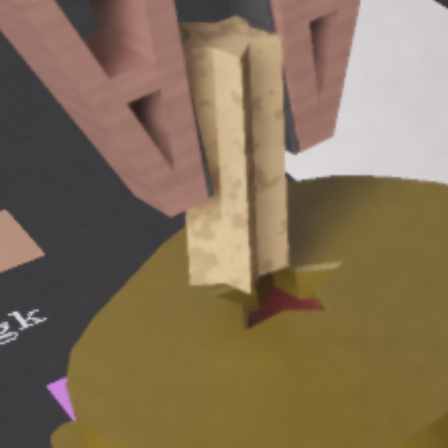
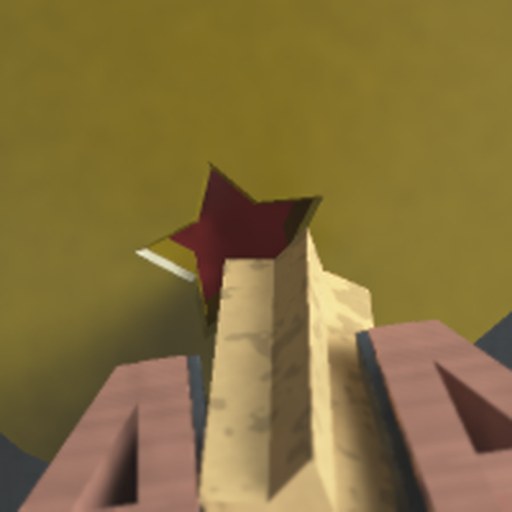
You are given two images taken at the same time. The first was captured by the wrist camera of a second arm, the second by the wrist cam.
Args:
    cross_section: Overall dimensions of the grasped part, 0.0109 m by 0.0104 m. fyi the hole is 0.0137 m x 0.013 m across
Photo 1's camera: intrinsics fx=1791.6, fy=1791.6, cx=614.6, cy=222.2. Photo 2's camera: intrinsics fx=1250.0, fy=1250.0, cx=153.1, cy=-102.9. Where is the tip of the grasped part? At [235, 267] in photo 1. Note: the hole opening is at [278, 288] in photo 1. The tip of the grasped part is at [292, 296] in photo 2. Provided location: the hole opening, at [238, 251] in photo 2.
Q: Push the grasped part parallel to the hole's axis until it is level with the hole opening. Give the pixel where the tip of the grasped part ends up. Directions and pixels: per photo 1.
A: [241, 295]
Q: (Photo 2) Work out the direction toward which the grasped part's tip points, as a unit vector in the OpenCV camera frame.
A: [0.11, -0.18, 0.98]
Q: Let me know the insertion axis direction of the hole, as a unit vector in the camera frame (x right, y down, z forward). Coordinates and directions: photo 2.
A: [-0.02, -0.23, 0.97]
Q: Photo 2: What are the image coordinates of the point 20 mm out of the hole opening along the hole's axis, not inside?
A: [266, 412]
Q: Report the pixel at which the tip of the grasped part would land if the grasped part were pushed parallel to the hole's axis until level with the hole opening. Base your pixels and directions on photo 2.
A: [285, 270]
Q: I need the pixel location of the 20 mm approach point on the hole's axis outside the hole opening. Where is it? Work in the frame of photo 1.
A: [246, 133]
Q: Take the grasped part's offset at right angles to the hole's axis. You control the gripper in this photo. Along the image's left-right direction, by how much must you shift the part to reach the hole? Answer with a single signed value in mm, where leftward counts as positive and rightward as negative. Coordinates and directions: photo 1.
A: -4 mm
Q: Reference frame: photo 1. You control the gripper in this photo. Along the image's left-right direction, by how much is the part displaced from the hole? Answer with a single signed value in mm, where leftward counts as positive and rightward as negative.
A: +4 mm
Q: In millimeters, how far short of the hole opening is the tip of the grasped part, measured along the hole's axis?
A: 4 mm
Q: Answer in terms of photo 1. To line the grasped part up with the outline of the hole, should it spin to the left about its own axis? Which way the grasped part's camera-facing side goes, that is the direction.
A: No
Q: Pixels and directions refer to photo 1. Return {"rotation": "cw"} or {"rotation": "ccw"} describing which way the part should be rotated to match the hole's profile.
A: {"rotation": "ccw"}
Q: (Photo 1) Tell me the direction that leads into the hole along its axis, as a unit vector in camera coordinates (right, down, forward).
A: [0.07, 0.84, 0.54]
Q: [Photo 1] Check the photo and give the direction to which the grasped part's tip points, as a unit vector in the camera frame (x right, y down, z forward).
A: [-0.07, 0.86, 0.51]
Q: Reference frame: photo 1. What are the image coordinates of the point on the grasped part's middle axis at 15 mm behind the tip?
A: [229, 147]
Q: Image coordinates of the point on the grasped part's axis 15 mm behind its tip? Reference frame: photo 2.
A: [292, 411]
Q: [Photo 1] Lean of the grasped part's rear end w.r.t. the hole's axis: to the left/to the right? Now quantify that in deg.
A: 8° right
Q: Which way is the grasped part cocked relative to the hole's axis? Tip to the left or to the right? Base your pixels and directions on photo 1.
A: Left
